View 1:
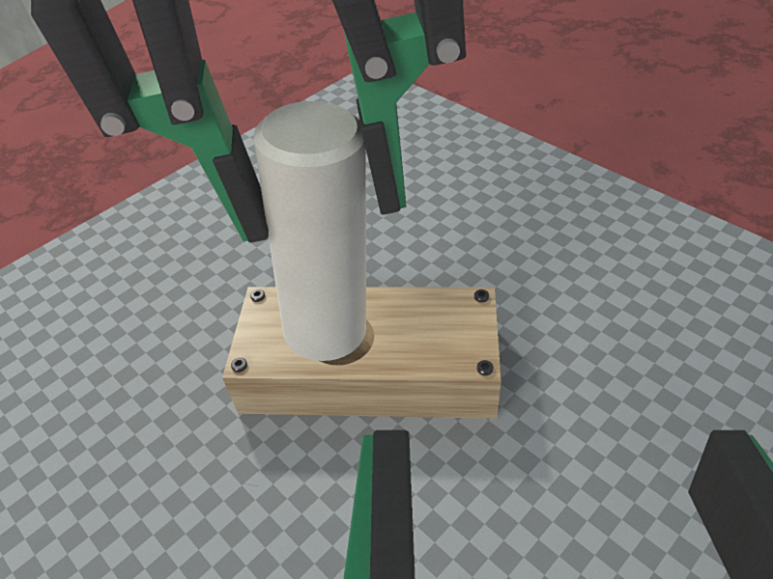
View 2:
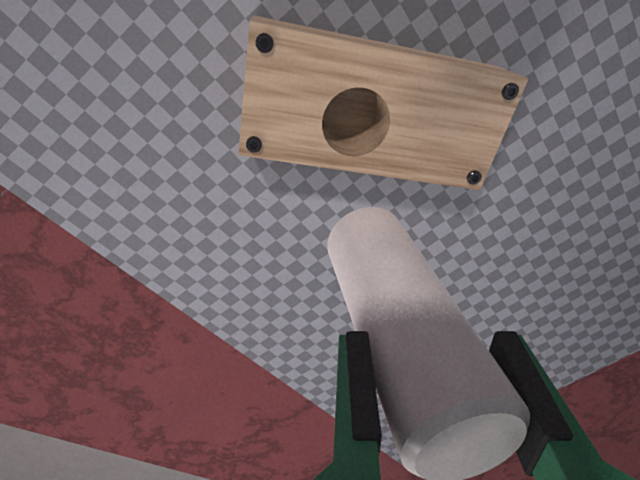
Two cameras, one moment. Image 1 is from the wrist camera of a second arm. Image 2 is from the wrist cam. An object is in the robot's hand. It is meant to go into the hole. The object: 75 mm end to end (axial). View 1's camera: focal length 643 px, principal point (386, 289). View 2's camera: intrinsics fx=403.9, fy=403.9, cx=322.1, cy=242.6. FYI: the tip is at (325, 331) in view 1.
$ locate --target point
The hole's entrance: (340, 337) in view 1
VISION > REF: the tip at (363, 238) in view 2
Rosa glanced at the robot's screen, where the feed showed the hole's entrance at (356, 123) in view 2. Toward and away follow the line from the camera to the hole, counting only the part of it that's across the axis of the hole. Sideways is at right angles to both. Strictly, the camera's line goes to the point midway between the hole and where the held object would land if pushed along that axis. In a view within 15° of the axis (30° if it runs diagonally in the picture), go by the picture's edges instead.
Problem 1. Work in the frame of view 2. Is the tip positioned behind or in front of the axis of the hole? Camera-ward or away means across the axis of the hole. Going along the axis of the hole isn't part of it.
Behind
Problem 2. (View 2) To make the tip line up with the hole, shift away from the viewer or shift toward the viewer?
Toward
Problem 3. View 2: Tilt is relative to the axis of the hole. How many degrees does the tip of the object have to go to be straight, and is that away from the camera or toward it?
2°, away from the camera
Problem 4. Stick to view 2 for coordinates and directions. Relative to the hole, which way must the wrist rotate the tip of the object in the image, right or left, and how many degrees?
Right, 5 degrees
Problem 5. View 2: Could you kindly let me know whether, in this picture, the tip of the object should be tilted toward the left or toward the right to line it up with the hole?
The tip should be tilted toward the right.
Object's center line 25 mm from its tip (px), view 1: (320, 276)
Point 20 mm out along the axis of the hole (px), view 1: (334, 304)
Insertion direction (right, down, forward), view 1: [0.07, 0.68, 0.73]
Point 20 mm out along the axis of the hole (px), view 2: (365, 141)
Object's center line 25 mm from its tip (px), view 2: (387, 284)
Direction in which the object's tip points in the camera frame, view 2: [-0.19, -0.54, 0.82]
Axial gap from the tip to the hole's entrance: 38.3 mm
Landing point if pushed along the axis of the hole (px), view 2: (347, 189)
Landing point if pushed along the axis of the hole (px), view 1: (339, 398)
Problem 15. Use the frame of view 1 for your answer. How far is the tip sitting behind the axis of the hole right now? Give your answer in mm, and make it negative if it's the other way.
-27.3
